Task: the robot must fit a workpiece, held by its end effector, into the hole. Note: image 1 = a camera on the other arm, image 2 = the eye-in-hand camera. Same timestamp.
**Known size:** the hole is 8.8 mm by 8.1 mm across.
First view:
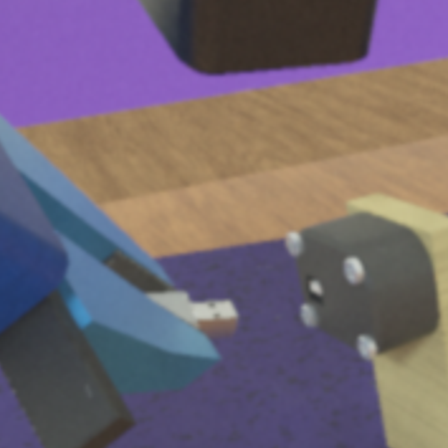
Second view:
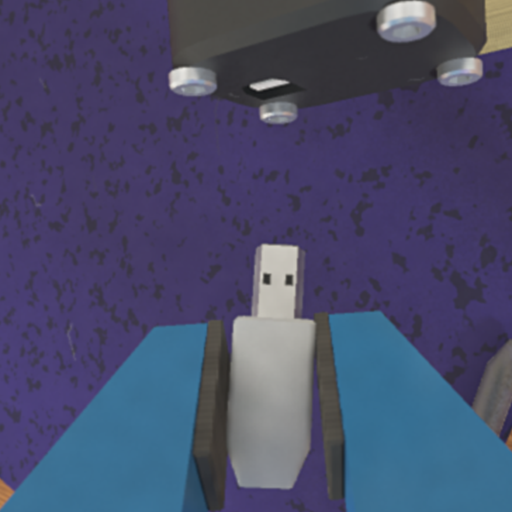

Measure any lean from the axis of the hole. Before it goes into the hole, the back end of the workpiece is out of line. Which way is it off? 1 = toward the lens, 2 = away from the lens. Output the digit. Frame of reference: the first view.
1
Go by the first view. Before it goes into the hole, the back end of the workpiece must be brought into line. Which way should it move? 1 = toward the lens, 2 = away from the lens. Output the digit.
2
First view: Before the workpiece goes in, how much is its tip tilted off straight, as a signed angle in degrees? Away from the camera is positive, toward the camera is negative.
+6°
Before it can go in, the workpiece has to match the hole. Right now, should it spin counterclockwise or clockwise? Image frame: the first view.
counterclockwise
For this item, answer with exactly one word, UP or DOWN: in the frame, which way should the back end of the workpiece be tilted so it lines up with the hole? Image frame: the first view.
DOWN
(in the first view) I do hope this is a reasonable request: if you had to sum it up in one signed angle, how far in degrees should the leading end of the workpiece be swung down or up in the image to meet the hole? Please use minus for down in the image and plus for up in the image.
+13°
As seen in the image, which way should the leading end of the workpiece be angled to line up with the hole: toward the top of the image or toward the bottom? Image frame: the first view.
top
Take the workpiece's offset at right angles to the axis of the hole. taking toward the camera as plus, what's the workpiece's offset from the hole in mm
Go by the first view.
-0.7 mm
